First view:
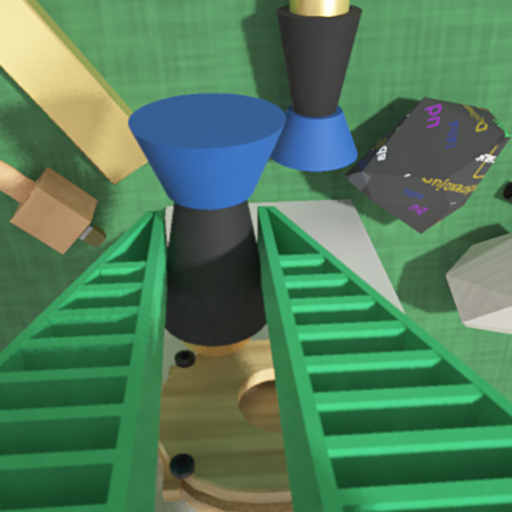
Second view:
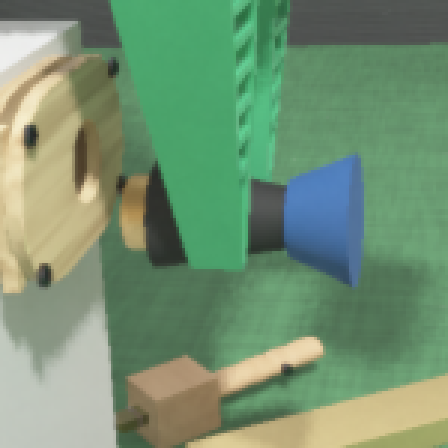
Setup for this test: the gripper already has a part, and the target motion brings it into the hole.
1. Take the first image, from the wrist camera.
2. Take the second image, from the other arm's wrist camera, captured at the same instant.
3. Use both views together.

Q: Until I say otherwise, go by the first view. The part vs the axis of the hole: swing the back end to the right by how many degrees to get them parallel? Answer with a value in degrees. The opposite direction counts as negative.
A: 0
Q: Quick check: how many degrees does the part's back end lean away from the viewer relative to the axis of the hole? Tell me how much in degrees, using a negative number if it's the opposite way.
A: 0
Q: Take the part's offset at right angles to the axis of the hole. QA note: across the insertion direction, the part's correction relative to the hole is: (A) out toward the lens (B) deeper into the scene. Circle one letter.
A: A
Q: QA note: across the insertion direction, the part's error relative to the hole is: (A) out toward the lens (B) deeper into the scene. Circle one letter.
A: B
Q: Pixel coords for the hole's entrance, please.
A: (280, 398)
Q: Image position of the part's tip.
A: (216, 331)
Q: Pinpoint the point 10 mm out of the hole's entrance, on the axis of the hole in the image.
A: (281, 359)
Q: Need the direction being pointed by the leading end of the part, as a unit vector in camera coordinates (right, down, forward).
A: [0.01, 0.86, 0.52]
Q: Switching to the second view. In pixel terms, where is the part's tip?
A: (132, 211)
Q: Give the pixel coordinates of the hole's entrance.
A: (87, 161)
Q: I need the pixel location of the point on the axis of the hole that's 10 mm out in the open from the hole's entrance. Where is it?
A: (135, 162)
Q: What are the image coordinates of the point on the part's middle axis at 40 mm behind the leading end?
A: (323, 219)
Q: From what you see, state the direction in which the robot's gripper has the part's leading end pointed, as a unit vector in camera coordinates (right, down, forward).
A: [-0.96, -0.01, 0.27]
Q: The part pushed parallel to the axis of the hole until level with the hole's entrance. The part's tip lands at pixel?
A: (111, 211)
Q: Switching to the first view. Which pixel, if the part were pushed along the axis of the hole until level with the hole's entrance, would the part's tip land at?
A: (217, 348)
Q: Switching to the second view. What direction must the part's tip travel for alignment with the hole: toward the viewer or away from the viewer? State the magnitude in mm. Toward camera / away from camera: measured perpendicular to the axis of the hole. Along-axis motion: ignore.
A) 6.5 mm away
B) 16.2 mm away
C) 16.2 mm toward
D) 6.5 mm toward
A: C
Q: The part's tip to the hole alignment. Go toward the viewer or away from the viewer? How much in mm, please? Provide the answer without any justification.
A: Toward, 16.2 mm
